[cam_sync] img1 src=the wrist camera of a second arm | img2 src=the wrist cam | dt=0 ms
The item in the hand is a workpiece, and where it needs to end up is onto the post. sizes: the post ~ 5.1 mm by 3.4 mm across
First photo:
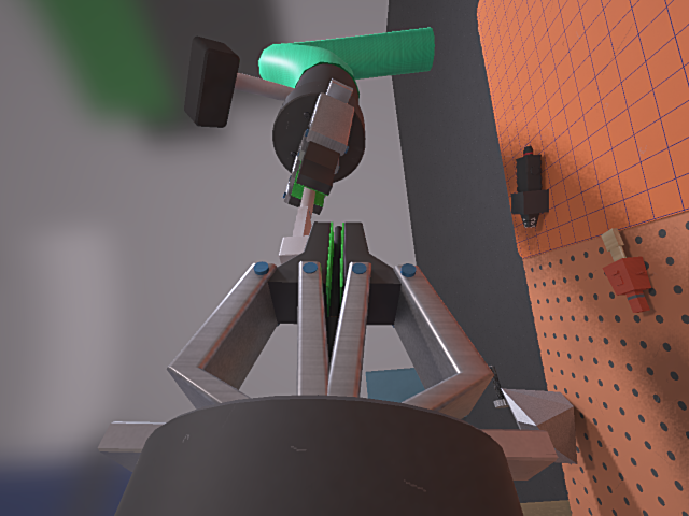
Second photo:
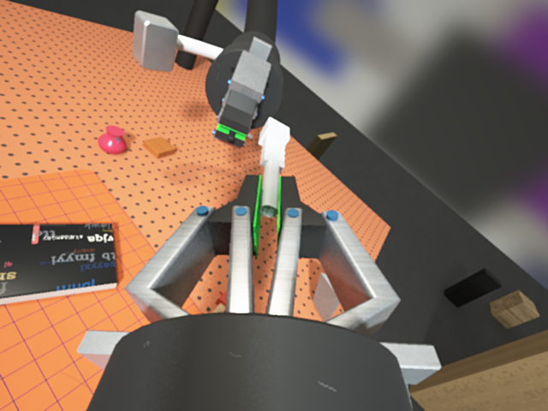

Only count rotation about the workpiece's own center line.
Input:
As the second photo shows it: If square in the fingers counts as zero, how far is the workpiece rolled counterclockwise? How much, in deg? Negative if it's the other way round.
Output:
-28.7
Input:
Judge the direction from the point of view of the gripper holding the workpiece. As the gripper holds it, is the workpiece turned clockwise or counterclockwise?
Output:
Clockwise
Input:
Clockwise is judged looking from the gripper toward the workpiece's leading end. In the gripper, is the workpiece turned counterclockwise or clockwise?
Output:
Clockwise
